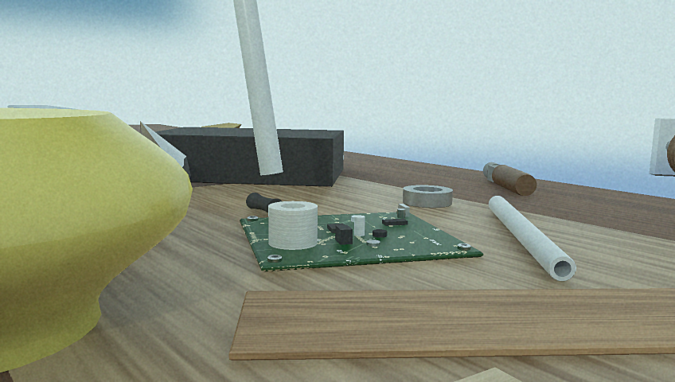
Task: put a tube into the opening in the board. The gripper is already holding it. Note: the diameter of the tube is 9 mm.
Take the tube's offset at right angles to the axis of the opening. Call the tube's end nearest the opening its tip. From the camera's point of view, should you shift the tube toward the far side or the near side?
The near side
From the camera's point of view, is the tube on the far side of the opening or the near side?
The far side
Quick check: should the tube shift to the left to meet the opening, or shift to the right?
It should shift to the right.
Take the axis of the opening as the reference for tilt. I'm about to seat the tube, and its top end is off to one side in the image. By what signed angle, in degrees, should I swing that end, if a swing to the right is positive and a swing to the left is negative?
9°
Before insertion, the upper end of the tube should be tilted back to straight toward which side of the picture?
Right
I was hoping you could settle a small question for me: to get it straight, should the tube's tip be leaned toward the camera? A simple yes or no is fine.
No
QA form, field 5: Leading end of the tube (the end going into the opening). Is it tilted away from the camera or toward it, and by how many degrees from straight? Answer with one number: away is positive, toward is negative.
-5°
